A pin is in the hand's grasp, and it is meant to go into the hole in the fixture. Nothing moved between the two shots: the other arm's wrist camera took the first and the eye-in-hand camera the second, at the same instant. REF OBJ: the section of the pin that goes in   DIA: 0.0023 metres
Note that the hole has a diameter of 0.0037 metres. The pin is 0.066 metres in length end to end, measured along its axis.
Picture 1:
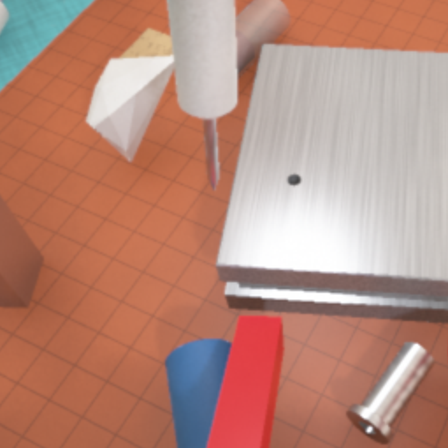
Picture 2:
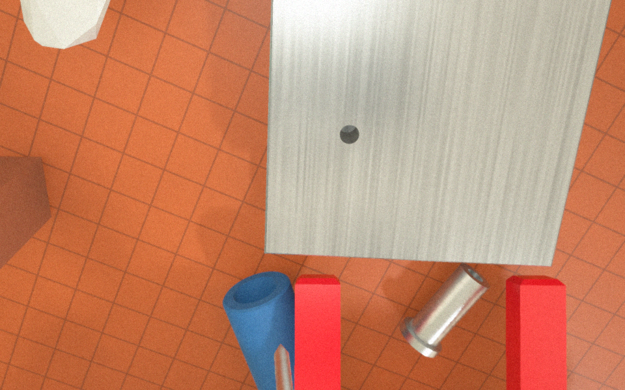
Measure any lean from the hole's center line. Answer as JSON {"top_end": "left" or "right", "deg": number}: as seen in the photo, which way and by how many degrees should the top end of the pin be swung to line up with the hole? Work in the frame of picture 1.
{"top_end": "left", "deg": 7}
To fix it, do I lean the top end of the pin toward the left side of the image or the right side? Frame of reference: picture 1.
Left side
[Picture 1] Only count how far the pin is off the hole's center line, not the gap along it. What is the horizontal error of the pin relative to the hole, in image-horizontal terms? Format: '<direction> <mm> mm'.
left 18 mm
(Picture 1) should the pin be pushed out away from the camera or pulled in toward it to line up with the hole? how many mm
pushed out away from the camera, 22 mm
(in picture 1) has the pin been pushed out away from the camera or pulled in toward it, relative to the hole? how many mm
pulled in toward the camera, 22 mm
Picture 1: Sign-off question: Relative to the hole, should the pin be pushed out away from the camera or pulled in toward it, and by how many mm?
Out away from the camera, 22 mm
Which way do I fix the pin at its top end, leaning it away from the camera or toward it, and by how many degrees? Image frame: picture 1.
Toward the camera, 7°
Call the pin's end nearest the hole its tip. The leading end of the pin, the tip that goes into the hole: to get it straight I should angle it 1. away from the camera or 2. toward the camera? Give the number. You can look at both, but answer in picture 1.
1
